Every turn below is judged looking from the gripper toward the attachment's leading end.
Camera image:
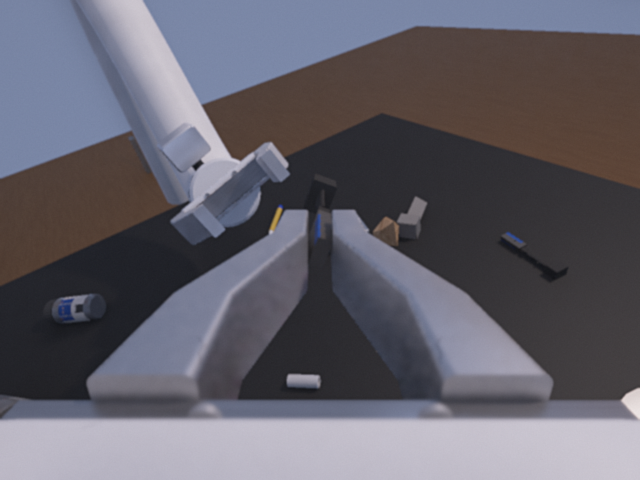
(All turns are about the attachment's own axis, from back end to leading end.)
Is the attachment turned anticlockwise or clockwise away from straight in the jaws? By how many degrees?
20° clockwise

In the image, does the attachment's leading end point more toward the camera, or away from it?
away

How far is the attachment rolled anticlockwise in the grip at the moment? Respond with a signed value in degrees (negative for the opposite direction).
-20
